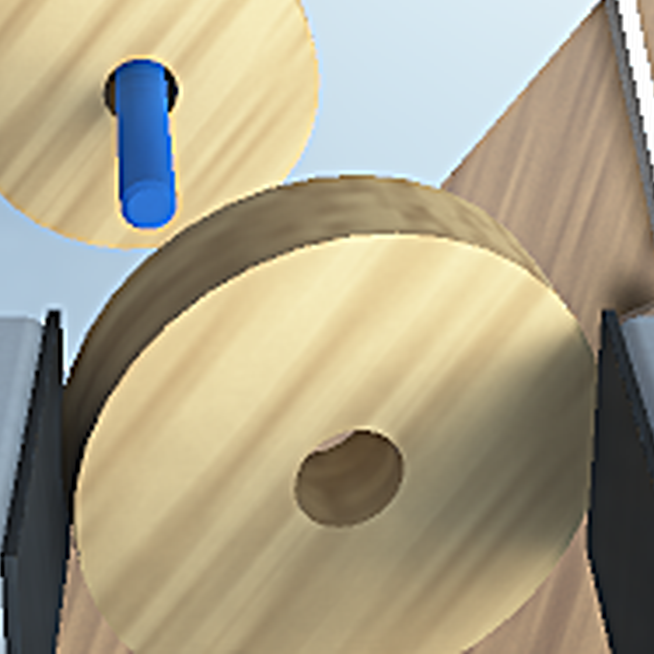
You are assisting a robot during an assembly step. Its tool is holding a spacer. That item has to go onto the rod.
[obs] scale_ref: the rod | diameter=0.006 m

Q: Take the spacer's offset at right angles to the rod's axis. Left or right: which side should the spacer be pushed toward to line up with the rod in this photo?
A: left

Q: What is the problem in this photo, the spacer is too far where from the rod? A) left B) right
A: B

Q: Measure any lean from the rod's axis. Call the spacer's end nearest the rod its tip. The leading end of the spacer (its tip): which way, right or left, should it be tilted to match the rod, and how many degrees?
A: Right, 8.9°

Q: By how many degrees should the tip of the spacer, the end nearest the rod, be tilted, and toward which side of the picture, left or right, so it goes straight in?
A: 8.9° to the right
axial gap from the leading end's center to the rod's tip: 44.7 mm
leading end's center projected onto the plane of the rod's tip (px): (264, 139)
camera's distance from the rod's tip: 19.9 cm
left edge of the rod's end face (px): (127, 211)
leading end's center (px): (316, 406)

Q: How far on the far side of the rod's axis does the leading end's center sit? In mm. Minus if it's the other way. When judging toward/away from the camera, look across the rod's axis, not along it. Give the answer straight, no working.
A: -6.2

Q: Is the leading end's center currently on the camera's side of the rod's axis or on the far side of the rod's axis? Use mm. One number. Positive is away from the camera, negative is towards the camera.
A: -6.2
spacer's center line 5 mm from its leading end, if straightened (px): (324, 446)
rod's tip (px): (148, 208)
